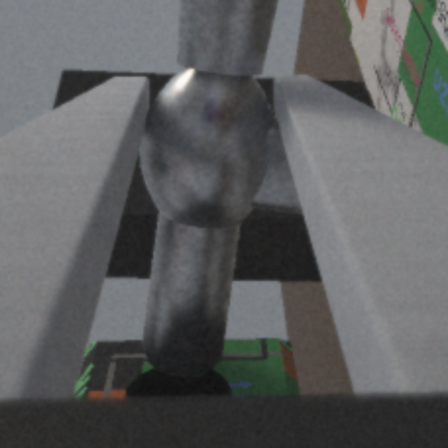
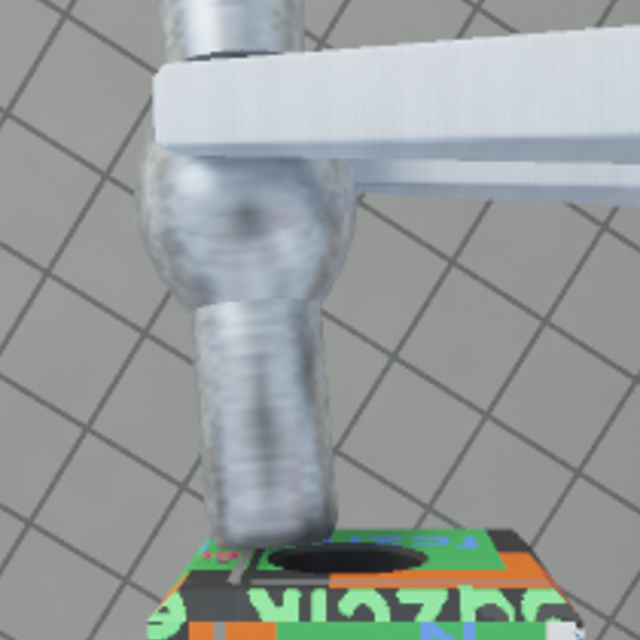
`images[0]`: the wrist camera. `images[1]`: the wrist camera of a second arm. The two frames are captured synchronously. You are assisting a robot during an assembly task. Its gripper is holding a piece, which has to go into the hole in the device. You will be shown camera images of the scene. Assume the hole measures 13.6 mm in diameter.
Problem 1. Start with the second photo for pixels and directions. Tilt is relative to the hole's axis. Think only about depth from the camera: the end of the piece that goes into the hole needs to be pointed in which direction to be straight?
Away from the camera
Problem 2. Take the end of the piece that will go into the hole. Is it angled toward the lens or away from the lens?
Toward the lens
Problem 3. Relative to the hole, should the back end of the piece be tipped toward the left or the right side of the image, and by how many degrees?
Toward the right side, 4 degrees
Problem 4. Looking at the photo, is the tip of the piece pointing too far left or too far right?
It's pointing too far right.
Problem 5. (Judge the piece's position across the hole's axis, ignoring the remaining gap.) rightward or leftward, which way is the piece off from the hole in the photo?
leftward
